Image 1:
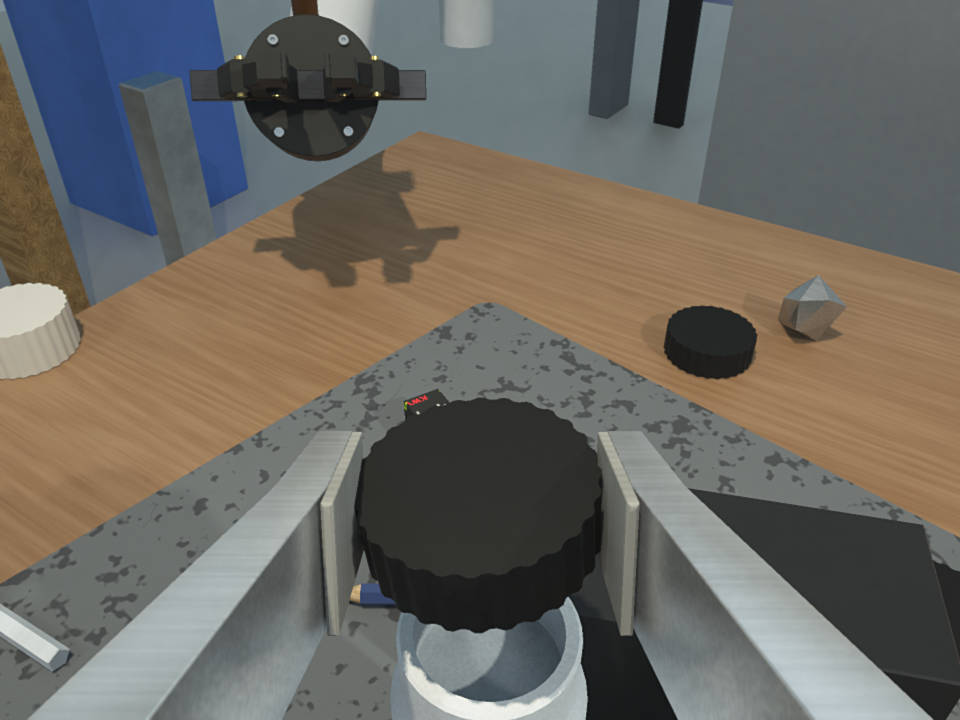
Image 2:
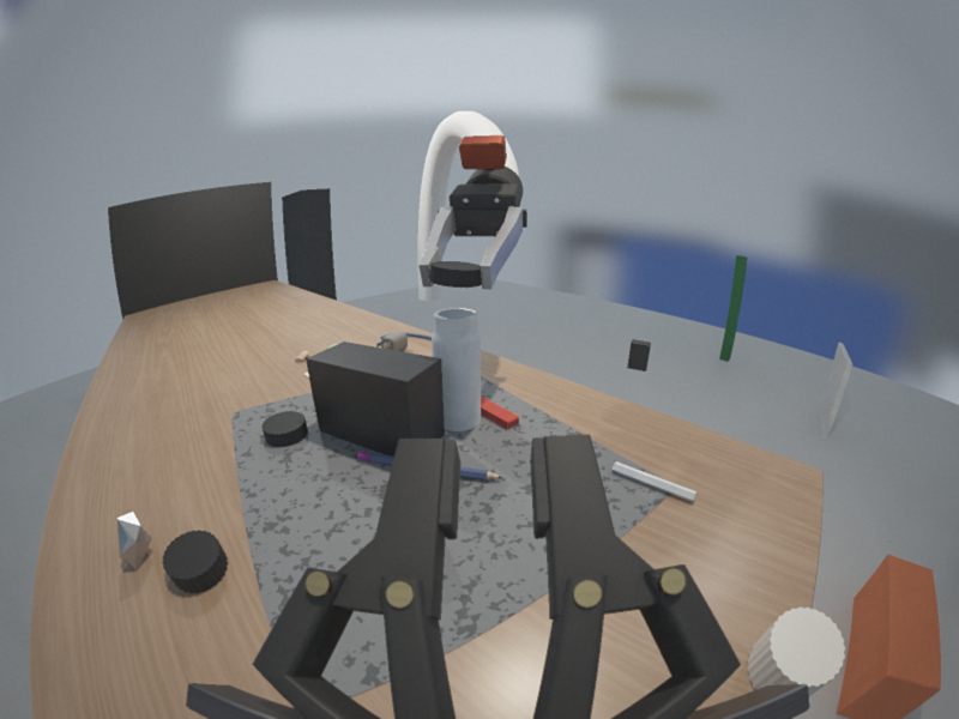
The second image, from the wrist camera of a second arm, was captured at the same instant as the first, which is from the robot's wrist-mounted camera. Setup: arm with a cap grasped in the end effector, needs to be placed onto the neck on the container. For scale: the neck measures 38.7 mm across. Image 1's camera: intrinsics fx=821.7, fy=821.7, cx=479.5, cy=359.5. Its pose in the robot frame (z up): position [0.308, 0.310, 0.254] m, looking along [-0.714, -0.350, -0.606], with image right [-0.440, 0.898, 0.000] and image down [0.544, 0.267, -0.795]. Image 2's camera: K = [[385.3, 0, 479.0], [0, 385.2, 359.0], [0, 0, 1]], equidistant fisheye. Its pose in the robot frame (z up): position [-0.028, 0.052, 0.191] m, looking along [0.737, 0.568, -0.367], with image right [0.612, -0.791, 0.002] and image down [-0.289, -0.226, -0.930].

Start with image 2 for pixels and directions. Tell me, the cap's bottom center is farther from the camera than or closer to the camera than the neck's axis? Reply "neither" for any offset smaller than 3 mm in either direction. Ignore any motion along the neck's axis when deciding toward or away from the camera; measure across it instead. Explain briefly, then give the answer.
Image 2: bottom at (456, 281), neck at (455, 313)
Image 1: bottom at (483, 531), neck at (489, 630)
Let g be the gap along the axis, d the offset away from image 2's camera, and s the offset to the right in image 2
s ≈ 0.8 mm
In image 2 it looks 26.8 mm out along the axis: 0.97 g + 0.25 d = 26.8
In image 1 it looks 17.7 mm out along the axis: 0.57 g - 0.79 d - 0.23 s = 17.7
Solving: g = 28.2 mm, d = -2.3 mm
Answer: neither

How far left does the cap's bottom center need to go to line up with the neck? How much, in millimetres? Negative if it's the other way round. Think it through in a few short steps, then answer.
Bottom at (456, 281), neck at (455, 313)
Gap along the axis ≈ 28.3 mm
Pushed straight on, it lands at (456, 314)
Its miss has a component of 0.9 px right
Scale that way ≈ 1.15 px/mm
Offset = 0.9 / 1.15 = 0.8 mm
Answer: 0.8

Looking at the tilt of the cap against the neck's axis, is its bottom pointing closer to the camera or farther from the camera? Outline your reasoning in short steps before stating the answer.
If it were straight, the cap would be seen about 80° from end-on
It's seen about 78° from end-on
Its upper end leans 80 - 78 = 2° closer to the camera, so its bottom points farther from the camera
Answer: farther

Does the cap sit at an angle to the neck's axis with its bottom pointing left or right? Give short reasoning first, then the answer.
Bottom at (456, 281)
10 mm back along its center line: (457, 270)
If it were straight, that would be at (456, 270)
The difference has a component of 1.0 px right
At about 1.19 px/mm, that's 1.0 / 1.19 = 0.8 mm
Its upper end leans asin(0.8 / 10) = 5° that way, so its bottom points left
Answer: left
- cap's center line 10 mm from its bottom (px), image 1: (478, 494)
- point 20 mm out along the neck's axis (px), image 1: (490, 568)
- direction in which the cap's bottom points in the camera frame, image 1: [0.09, 0.80, 0.59]
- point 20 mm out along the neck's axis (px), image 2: (455, 291)
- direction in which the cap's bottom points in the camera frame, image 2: [-0.09, 0.92, 0.39]
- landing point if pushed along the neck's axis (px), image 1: (482, 621)

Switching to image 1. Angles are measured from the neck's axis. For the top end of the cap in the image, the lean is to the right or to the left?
left

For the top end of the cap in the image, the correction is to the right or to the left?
right

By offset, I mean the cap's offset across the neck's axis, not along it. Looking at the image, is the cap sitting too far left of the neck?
Yes

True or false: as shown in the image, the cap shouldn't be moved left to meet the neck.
True
